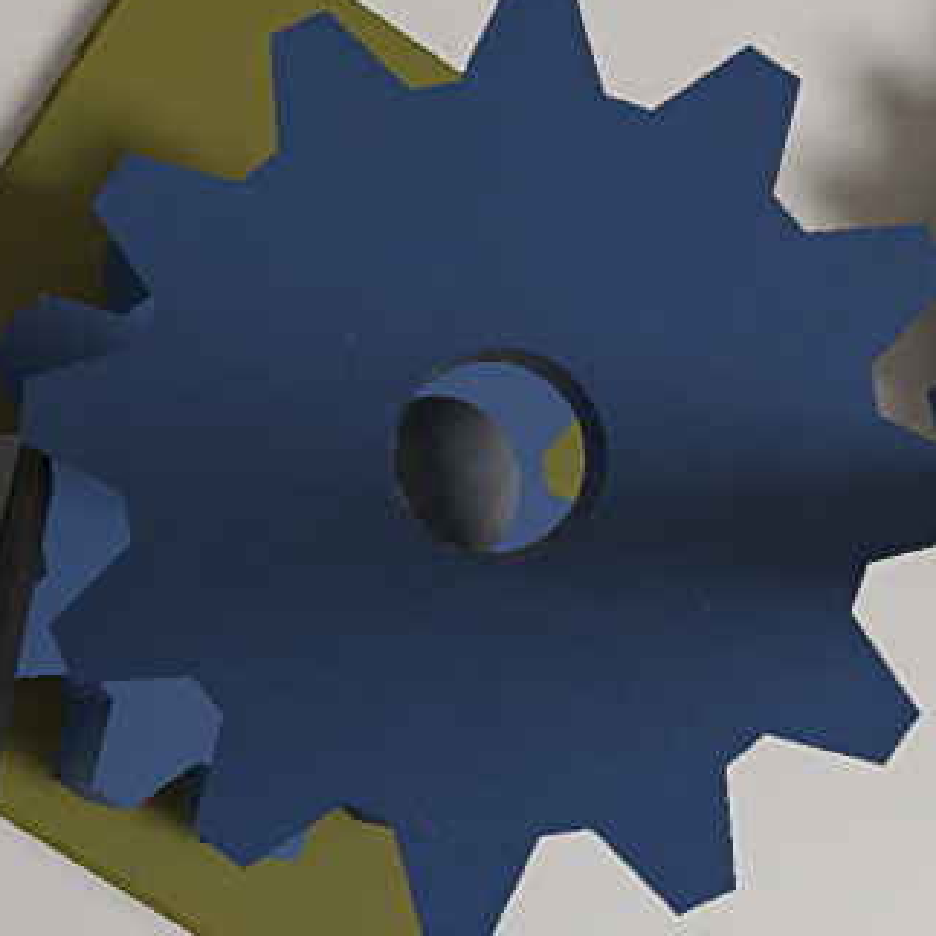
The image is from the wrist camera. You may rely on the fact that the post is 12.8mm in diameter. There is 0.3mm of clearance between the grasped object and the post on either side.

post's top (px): (440, 480)
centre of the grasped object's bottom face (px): (489, 456)
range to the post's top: 17.6 cm
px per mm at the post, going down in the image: 13.5
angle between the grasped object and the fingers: 35°
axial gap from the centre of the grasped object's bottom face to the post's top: 10 mm
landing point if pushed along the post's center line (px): (439, 469)

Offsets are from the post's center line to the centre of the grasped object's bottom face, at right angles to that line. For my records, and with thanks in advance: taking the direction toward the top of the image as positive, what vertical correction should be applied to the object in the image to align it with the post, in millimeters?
-1 mm

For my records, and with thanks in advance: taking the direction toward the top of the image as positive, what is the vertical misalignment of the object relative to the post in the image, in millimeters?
+1 mm

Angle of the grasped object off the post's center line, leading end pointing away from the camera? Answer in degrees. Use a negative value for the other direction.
20

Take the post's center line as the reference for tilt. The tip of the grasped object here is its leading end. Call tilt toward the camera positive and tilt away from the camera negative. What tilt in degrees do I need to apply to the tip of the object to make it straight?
+20°
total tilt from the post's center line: 20°
